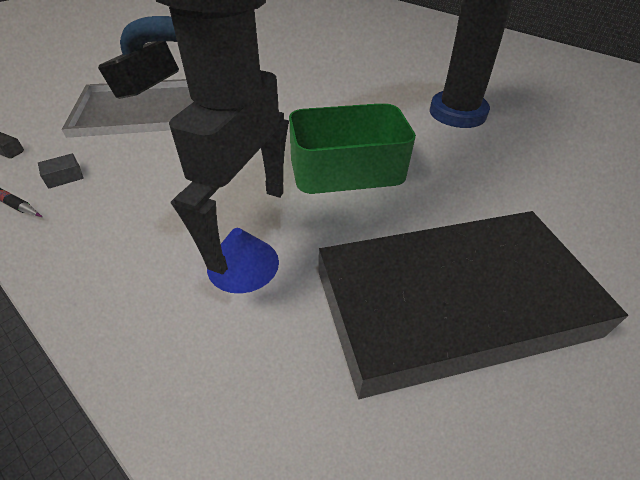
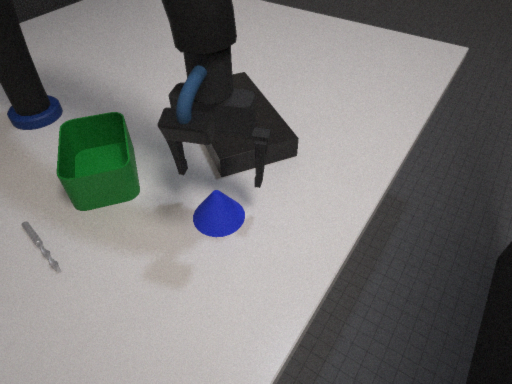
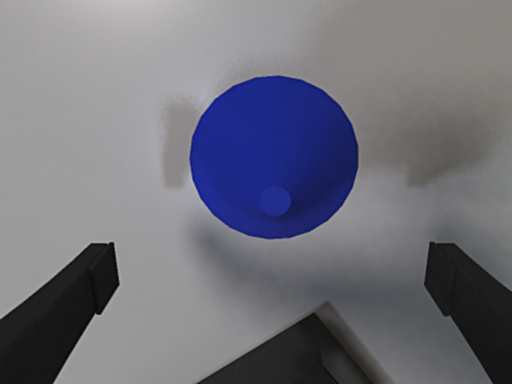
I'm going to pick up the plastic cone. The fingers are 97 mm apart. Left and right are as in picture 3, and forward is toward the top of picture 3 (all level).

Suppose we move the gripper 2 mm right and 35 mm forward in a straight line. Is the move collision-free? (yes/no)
yes
